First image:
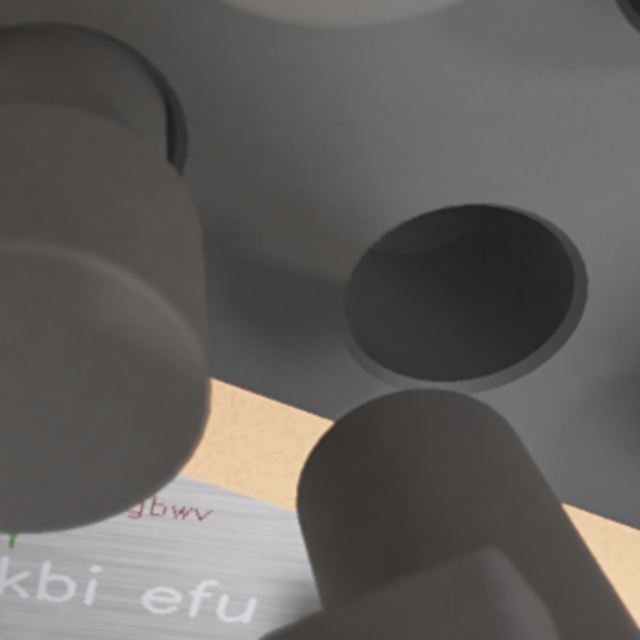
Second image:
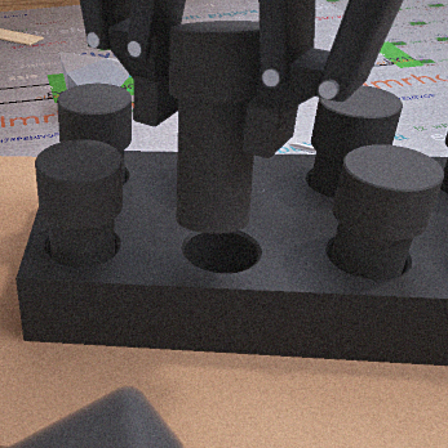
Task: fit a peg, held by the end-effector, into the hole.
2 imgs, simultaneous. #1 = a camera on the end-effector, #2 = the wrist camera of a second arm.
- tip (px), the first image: (412, 491)
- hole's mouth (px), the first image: (461, 304)
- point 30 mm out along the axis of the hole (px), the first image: (552, 541)
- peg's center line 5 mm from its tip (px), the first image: (428, 527)
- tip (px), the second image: (212, 219)
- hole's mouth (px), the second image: (221, 249)
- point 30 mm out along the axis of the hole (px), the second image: (229, 175)
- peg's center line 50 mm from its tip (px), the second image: (219, 60)
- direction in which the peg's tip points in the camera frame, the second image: [0.05, 0.90, 0.44]
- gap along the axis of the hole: 19 mm
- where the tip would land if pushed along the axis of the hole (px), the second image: (207, 265)
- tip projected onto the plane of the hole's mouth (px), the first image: (375, 351)
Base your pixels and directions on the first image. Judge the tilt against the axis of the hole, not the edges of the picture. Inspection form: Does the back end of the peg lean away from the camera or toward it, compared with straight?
The back end leans 9.5° toward the camera.
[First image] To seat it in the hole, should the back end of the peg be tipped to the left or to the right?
left
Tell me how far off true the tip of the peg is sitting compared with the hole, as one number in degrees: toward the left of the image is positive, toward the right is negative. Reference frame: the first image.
7.4°
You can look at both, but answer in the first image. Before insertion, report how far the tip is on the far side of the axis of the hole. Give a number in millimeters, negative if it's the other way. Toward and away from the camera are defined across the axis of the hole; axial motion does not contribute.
3
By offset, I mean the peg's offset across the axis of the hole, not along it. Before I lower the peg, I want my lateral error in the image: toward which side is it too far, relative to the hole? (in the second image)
The left.
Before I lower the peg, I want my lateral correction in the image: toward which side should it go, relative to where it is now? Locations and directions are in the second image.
The right.
